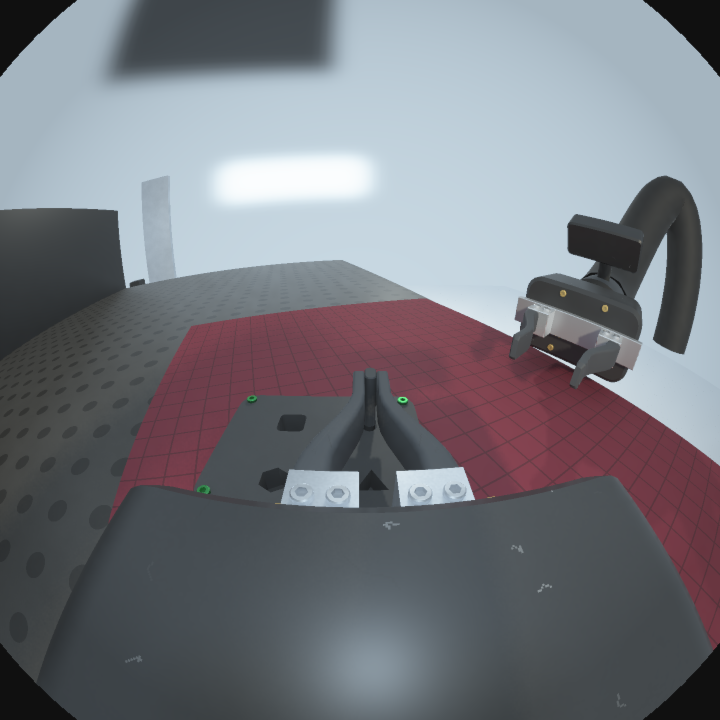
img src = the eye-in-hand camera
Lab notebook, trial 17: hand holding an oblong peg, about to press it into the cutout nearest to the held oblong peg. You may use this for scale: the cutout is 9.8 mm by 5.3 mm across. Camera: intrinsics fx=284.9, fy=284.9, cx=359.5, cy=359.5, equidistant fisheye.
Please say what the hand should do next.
It's lined up and straight, so push it straight in.

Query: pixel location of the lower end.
(369, 421)

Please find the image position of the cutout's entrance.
(369, 423)

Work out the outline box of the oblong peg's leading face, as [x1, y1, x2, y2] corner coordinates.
[364, 415, 374, 426]

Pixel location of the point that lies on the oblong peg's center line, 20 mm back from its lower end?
(370, 382)

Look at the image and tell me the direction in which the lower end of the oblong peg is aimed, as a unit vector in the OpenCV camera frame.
[0.00, 0.90, 0.43]

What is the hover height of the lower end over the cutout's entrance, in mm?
1.6 mm

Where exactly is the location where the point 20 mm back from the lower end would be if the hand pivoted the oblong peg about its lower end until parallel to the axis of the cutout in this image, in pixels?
(370, 382)

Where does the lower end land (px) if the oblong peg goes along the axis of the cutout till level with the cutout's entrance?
(369, 423)
